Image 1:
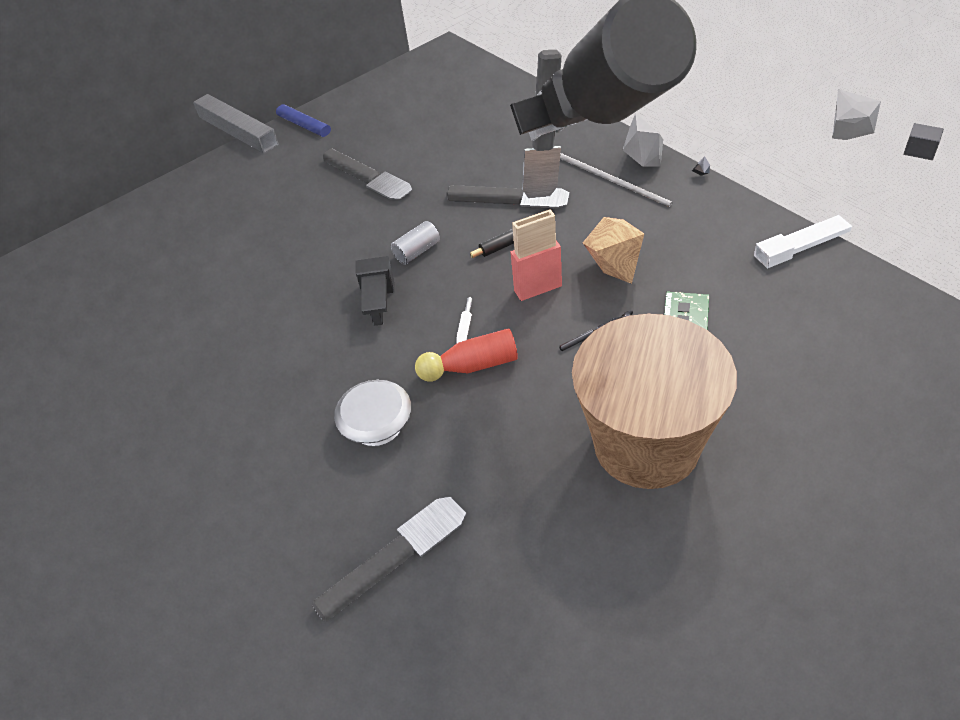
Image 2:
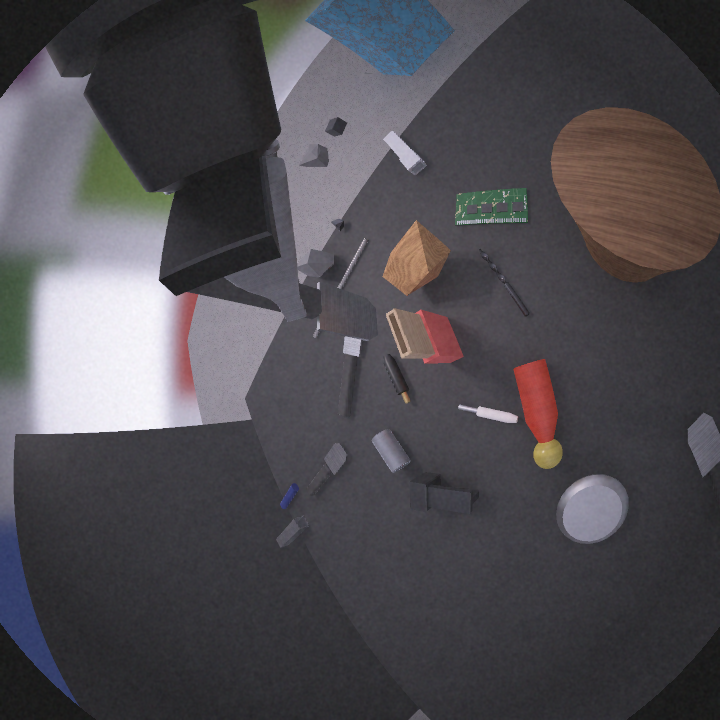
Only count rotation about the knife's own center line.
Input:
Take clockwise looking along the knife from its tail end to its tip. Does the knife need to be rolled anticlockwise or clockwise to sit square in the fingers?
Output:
Anticlockwise
